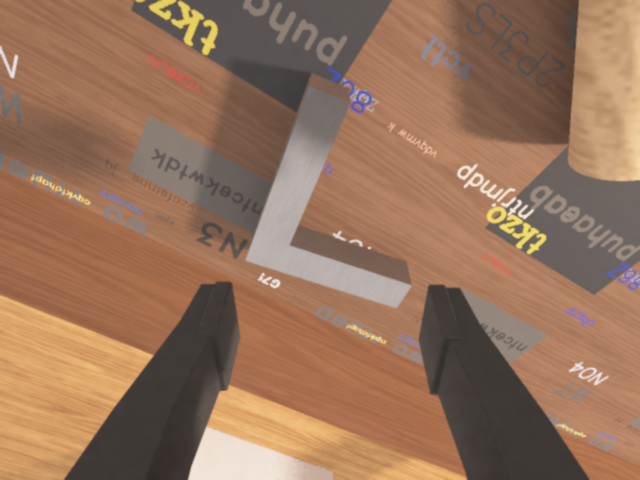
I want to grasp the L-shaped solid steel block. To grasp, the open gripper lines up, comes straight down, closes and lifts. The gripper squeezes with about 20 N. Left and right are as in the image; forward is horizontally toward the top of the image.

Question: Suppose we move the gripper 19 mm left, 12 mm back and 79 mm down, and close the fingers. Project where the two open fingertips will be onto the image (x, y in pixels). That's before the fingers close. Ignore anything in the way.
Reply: [231, 217] and [355, 218]

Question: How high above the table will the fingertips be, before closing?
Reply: 5 mm

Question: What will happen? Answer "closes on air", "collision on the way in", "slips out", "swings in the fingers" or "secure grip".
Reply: secure grip
